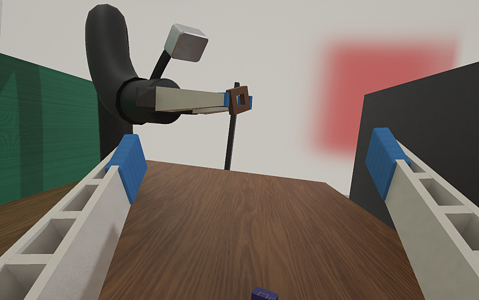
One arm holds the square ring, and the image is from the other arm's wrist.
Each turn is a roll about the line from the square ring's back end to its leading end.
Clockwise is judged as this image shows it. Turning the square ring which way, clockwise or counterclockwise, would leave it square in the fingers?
Clockwise
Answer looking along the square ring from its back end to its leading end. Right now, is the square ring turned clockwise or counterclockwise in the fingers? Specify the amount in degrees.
17° clockwise
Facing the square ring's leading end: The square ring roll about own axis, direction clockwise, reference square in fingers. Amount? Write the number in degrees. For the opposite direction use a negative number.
-17
